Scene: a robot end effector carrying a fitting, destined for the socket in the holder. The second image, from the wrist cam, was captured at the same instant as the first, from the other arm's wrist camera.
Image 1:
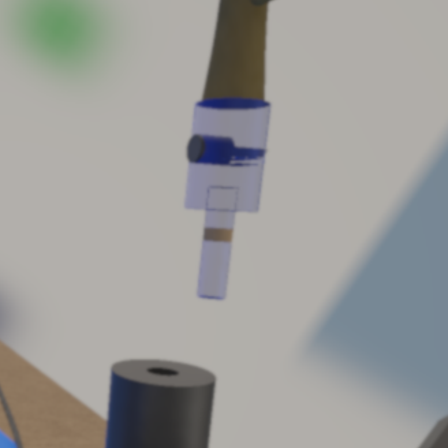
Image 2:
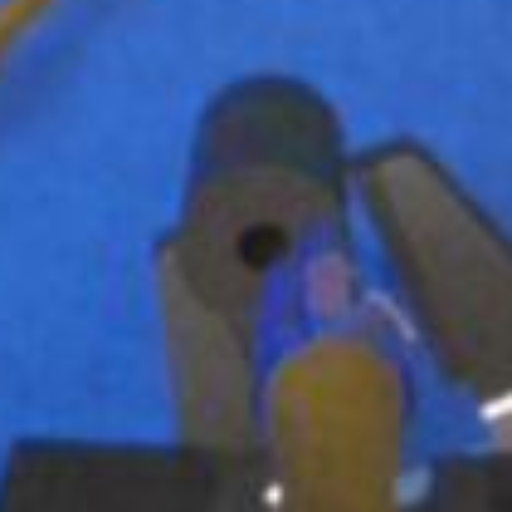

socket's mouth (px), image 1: (162, 371)
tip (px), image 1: (211, 297)
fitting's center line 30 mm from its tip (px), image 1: (236, 69)
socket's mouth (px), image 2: (263, 248)
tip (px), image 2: (326, 237)
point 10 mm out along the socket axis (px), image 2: (260, 302)
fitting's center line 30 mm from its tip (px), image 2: (334, 434)
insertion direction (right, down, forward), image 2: [0.04, -0.20, 0.98]
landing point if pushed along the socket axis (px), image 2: (324, 186)
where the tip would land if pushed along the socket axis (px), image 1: (203, 367)
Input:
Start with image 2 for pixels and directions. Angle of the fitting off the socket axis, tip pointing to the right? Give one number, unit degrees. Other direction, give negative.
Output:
-0.1
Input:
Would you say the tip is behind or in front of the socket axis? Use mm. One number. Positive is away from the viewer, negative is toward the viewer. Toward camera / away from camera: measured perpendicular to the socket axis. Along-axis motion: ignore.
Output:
-5
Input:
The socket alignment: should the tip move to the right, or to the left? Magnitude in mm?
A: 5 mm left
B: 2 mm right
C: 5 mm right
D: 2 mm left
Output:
A
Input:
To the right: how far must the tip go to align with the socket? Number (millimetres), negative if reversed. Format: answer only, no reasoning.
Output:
-5
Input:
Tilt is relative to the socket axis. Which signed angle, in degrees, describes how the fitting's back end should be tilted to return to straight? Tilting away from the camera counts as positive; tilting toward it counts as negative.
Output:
+1.6°
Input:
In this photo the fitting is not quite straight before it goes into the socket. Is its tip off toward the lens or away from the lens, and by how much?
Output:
Away from the lens, 1.6°
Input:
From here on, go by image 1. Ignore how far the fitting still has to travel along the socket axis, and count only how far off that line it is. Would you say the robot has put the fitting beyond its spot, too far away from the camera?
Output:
Yes
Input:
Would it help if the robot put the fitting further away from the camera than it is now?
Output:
No
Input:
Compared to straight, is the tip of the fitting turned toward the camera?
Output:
Yes
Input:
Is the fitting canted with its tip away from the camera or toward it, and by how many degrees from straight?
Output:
Tip toward the camera, 1.6°
